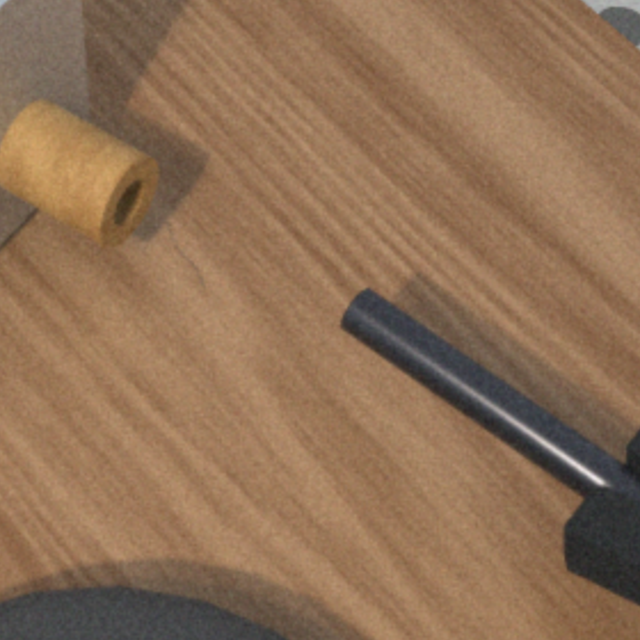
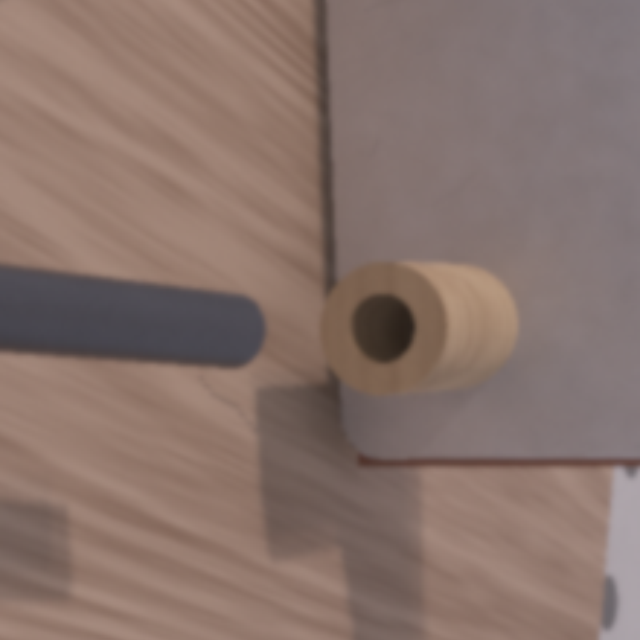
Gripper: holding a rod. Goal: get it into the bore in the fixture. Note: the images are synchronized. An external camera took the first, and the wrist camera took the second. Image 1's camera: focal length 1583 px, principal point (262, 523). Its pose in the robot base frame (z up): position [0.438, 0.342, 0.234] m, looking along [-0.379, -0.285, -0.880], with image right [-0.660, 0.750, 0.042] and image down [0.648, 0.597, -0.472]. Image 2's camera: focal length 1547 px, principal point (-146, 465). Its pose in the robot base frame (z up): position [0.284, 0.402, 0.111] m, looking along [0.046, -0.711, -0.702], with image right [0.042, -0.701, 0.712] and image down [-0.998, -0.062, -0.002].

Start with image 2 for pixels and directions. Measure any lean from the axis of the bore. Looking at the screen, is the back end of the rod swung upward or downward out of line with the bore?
upward
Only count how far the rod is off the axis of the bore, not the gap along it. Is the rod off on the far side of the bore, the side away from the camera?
No
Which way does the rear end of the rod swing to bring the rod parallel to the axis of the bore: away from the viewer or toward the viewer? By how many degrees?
Toward, 4 deg
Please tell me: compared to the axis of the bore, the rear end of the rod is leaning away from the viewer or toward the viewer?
Away
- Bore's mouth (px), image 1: (129, 203)
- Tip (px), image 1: (354, 307)
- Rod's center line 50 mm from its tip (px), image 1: (609, 485)
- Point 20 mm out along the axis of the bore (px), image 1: (225, 257)
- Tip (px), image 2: (235, 331)
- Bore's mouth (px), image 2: (381, 328)
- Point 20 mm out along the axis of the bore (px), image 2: (304, 330)
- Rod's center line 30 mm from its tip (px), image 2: (47, 312)
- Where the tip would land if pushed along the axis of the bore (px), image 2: (422, 327)
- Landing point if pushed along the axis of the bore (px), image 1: (129, 181)
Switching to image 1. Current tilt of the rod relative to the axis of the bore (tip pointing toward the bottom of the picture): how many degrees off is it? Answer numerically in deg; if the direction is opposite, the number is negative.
-5
